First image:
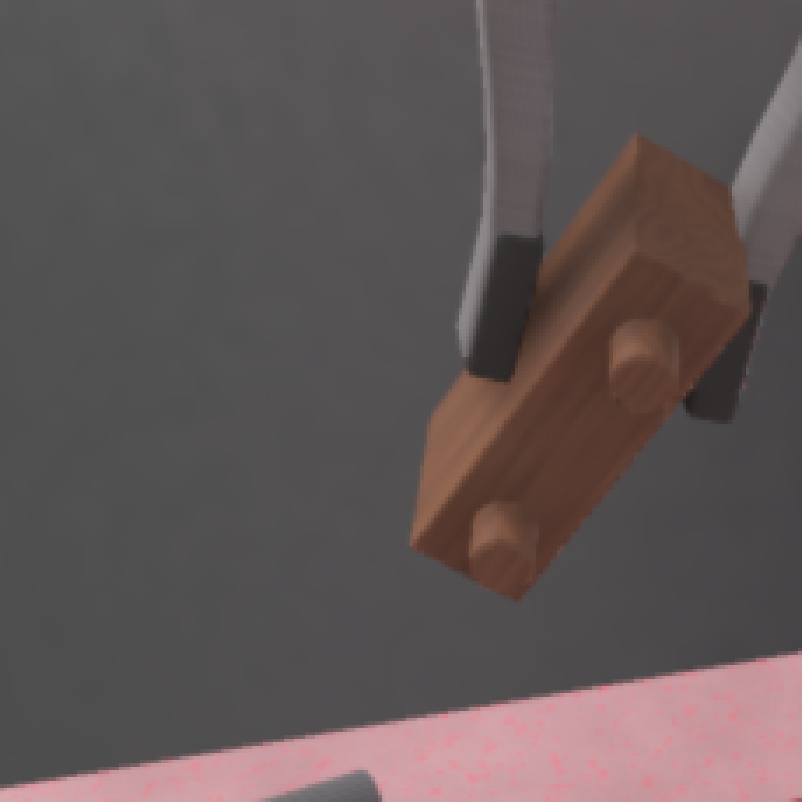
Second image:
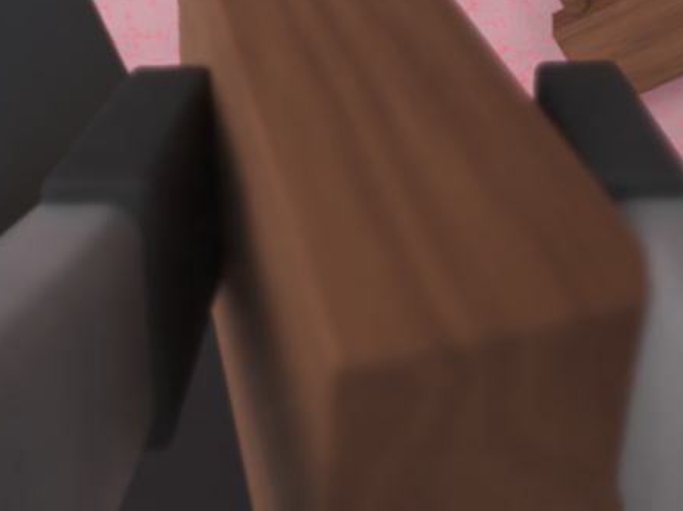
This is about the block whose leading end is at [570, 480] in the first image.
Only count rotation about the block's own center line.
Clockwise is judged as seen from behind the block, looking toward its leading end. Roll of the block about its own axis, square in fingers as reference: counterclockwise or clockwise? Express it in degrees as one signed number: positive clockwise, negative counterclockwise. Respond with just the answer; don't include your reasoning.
-18.0

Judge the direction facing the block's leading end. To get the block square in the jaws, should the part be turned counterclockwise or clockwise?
Counterclockwise

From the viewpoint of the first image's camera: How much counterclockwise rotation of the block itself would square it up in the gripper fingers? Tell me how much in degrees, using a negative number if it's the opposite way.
18.0
